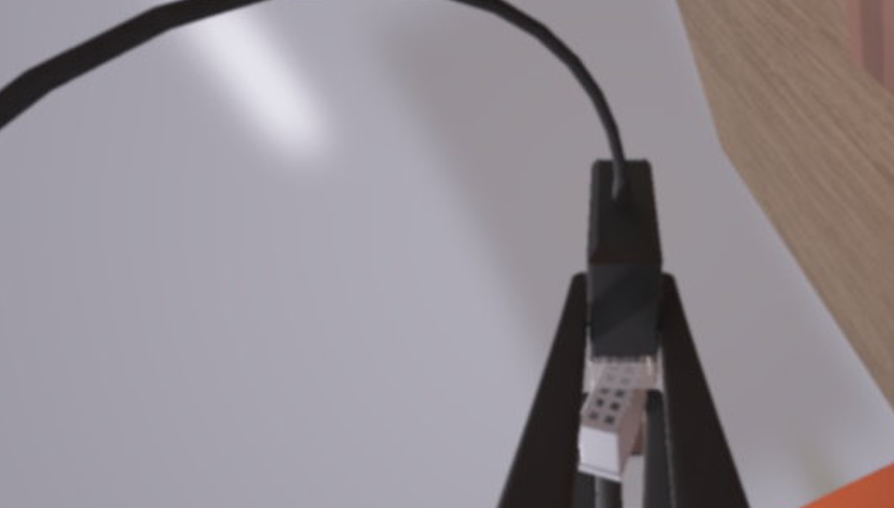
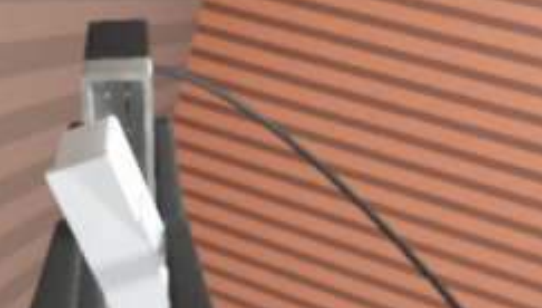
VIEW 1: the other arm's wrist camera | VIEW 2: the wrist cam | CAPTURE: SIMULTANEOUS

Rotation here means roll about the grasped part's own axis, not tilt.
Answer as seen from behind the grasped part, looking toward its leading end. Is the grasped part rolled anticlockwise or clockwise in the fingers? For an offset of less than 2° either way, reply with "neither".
anticlockwise

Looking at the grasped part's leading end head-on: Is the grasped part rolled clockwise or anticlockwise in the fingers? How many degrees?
22° clockwise

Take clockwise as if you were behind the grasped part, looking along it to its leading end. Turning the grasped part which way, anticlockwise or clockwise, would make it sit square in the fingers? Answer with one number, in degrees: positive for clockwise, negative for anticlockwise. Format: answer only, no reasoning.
22

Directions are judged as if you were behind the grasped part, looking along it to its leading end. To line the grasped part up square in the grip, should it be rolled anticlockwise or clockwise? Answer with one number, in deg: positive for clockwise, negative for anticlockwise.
22
